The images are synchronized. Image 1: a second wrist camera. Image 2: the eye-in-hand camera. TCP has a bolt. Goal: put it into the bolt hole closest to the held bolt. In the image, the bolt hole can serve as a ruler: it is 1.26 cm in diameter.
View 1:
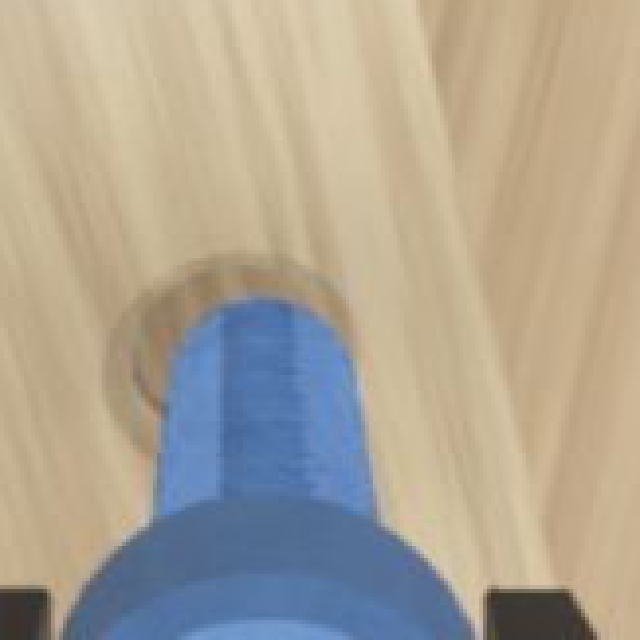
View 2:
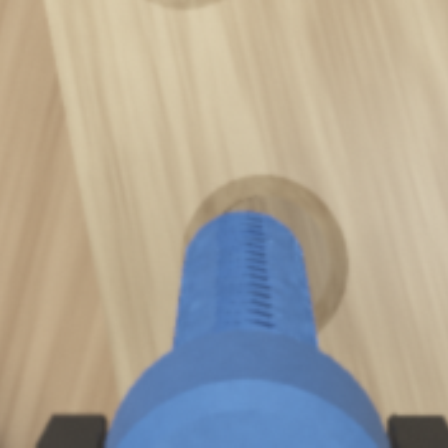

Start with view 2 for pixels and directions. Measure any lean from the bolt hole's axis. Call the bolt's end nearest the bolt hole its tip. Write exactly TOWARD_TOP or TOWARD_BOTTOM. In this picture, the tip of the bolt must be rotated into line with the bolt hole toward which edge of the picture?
TOWARD_BOTTOM
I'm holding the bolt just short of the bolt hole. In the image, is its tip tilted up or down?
Up
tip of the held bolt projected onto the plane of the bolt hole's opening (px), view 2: (249,268)
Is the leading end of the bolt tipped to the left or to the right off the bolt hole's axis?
left
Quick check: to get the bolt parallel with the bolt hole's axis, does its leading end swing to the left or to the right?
right
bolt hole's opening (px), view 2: (263,261)
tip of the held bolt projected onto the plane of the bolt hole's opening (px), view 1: (254,355)
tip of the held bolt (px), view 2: (244,269)
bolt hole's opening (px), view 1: (232,366)
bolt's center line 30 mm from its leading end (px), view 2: (246,415)
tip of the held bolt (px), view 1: (262,388)
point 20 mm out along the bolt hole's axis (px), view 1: (290,594)
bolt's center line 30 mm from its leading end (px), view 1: (266,620)
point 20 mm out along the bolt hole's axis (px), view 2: (228,269)
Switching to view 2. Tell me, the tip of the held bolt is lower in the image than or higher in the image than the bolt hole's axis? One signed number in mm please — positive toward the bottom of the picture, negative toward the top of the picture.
0.6
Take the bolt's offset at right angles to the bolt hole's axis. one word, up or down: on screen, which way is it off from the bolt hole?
down
